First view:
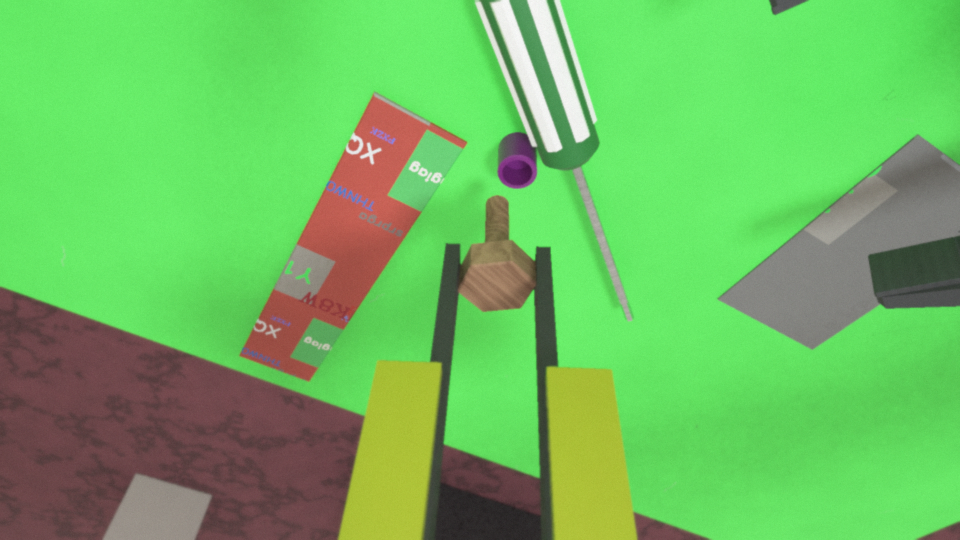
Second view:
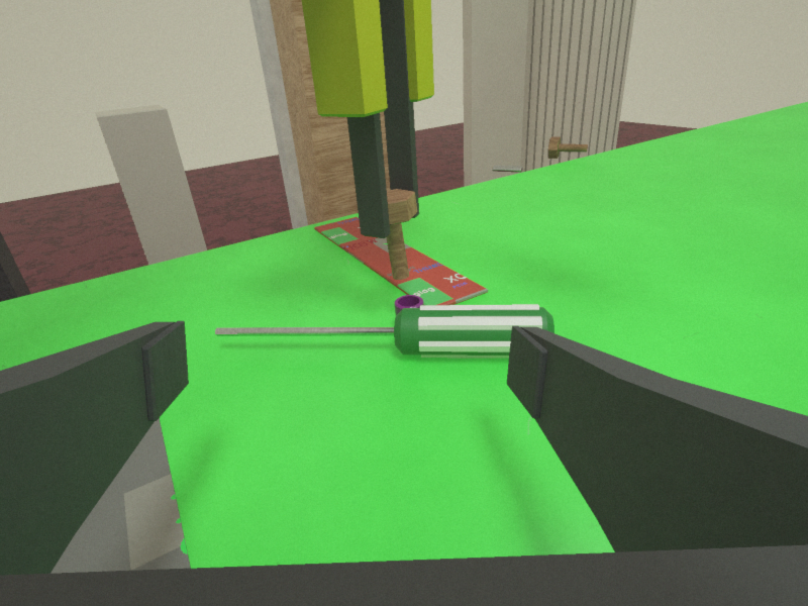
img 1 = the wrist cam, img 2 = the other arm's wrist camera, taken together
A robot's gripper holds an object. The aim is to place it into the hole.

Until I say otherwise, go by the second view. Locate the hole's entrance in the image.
(408, 301)

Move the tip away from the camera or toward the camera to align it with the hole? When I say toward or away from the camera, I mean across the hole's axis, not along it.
Toward

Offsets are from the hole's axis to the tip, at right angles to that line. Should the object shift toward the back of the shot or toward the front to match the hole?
Toward the front

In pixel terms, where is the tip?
(401, 276)

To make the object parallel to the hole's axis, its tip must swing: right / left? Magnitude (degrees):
Left, 4 degrees

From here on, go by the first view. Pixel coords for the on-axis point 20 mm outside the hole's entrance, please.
(517, 210)

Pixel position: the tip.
(497, 204)

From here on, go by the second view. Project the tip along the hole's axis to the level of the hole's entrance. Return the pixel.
(402, 292)

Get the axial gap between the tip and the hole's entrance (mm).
8.0 mm

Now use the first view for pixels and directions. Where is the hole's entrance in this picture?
(517, 173)

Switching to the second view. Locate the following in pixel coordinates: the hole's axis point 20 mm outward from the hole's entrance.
(405, 258)

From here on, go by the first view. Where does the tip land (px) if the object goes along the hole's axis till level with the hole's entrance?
(497, 189)

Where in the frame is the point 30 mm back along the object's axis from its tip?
(496, 274)
